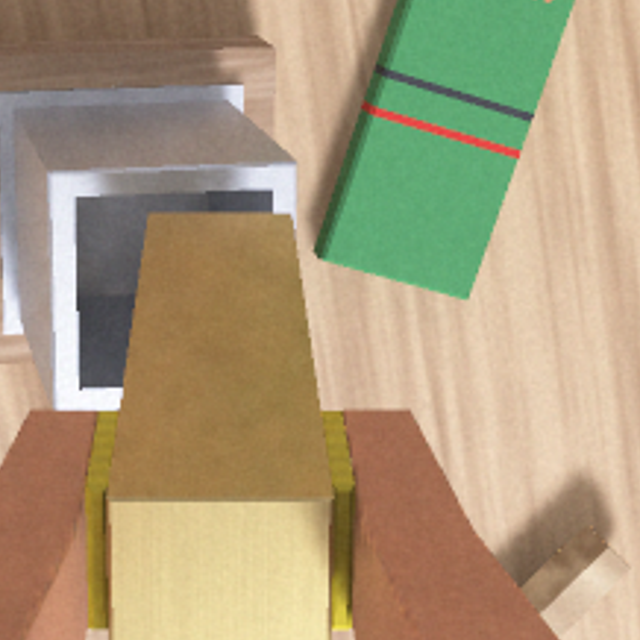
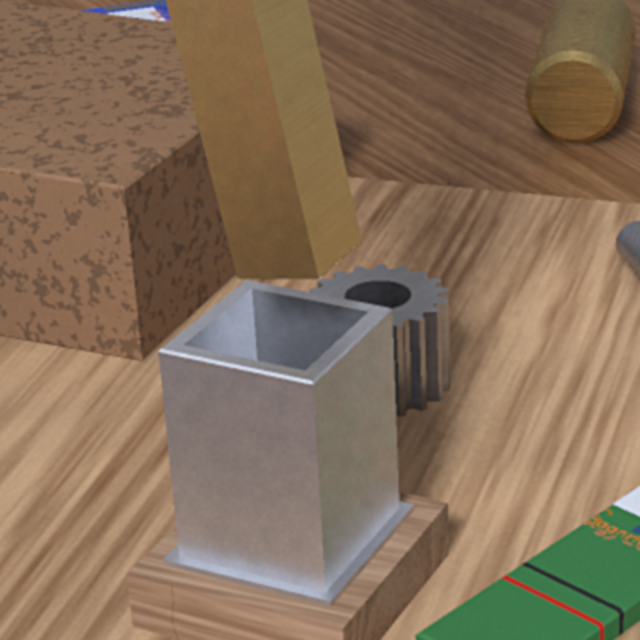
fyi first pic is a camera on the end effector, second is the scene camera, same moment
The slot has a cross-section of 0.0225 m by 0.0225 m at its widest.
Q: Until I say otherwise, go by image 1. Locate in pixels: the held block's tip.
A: x=220, y=281
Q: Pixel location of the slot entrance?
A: x=175, y=289
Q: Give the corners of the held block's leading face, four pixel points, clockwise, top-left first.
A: x=148, y=212, x=291, y=212, x=290, y=349, x=150, y=349
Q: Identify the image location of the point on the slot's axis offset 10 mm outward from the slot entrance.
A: x=190, y=313
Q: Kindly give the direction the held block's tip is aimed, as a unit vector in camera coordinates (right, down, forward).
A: [0.00, -0.30, 0.95]
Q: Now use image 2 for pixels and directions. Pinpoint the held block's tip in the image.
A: x=300, y=260
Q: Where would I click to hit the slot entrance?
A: x=277, y=327
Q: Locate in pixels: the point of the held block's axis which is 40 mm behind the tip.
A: x=243, y=26
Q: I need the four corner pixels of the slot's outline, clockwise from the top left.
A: x=183, y=344, x=251, y=288, x=368, y=311, x=305, y=370
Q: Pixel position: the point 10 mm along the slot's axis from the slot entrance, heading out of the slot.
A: x=273, y=274
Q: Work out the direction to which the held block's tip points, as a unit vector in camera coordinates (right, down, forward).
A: [0.16, 0.89, 0.42]
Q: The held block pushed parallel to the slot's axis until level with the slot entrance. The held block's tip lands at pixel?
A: x=304, y=321
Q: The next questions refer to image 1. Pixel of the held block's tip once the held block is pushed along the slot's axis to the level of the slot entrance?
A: x=201, y=256
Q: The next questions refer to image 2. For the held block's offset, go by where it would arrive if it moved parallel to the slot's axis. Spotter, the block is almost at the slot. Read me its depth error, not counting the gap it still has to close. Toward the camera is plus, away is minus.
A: -1.8 mm
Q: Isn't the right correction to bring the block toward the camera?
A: Yes
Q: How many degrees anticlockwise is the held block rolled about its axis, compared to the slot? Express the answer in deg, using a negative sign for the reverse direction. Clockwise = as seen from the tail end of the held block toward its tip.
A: 0
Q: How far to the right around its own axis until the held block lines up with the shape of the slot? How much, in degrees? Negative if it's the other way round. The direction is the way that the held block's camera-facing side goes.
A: 0
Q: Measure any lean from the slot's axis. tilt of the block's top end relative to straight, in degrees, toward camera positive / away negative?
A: -6°
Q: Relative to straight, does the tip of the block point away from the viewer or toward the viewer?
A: toward
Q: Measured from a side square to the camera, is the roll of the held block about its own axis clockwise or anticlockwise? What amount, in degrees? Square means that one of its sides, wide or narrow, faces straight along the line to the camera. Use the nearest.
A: Clockwise, 34°
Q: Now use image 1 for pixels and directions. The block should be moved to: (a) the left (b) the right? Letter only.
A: a
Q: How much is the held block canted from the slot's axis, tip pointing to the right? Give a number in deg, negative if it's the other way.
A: +11
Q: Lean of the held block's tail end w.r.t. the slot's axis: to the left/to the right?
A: Left
